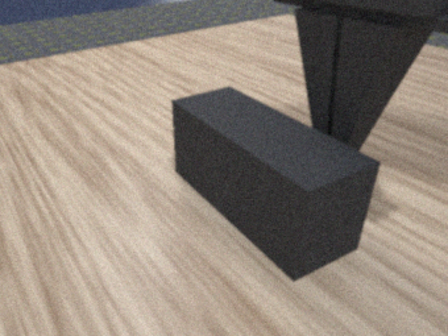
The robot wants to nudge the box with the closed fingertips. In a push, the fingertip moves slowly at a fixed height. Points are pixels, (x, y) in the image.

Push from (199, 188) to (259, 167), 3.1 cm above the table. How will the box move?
It slides along with almost no turn.
